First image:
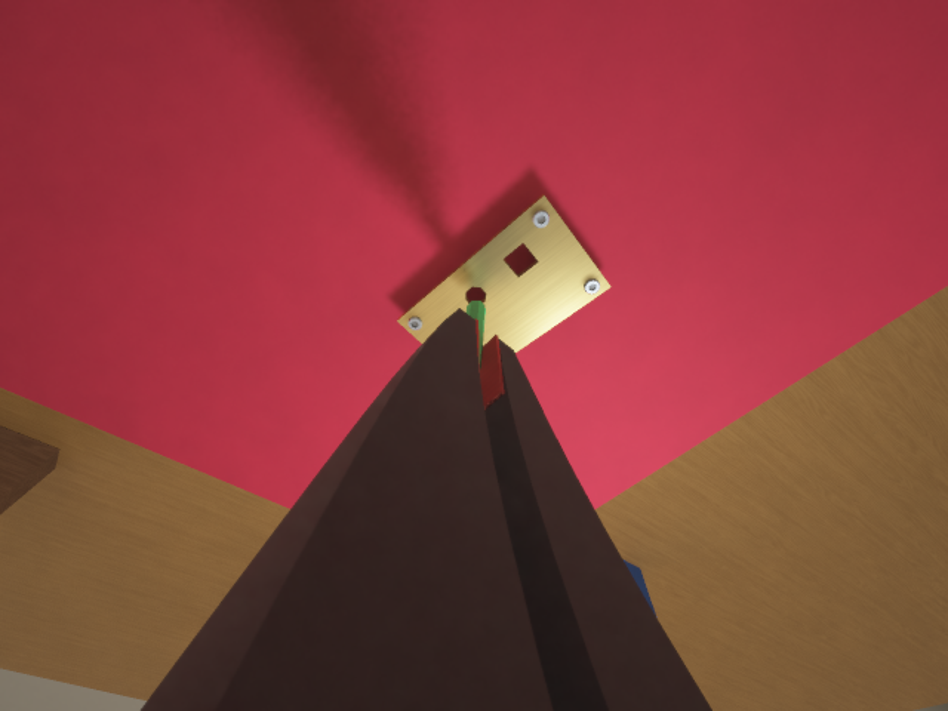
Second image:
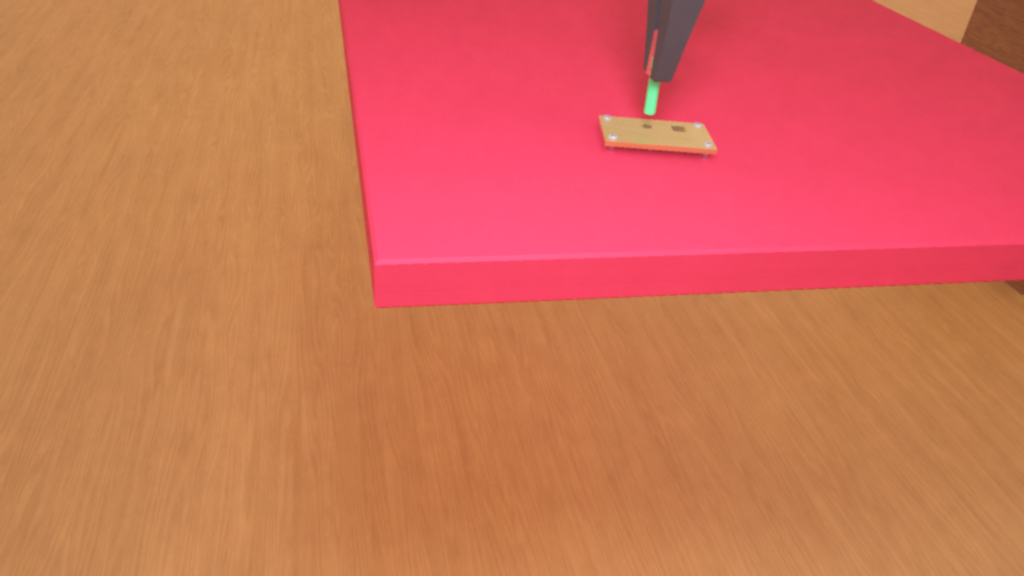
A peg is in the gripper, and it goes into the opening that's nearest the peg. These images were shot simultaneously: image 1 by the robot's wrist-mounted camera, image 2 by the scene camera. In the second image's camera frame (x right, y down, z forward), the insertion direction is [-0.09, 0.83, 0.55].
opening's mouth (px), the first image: [475, 296]
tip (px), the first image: [476, 308]
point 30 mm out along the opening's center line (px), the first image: [473, 333]
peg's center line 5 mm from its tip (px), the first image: [475, 314]
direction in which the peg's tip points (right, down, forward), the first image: [0.06, -0.55, 0.83]
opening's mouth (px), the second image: [646, 126]
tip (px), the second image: [649, 113]
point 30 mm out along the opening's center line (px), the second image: [654, 84]
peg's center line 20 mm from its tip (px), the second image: [653, 84]
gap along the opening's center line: 0.0099 m
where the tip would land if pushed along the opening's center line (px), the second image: [646, 126]
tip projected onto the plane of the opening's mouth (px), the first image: [476, 297]

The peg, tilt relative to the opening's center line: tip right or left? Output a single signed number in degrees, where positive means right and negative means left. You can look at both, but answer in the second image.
2.2

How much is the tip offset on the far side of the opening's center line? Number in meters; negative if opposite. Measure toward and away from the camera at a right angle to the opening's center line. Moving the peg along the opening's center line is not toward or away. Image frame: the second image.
-0.0007

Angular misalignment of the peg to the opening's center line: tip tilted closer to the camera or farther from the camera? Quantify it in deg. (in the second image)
closer, 0.8 degrees
